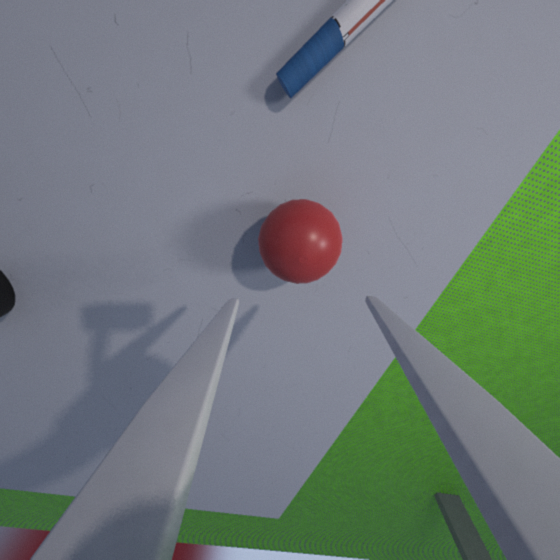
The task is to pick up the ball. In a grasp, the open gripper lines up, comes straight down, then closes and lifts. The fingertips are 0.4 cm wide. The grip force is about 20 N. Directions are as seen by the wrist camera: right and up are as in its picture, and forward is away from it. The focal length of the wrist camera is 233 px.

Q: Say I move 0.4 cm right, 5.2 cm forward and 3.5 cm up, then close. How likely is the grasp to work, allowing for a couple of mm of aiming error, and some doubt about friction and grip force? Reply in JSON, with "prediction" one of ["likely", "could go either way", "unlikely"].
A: {"prediction": "likely"}

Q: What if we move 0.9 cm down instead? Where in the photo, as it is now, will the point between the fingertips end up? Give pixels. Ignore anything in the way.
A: [301, 316]
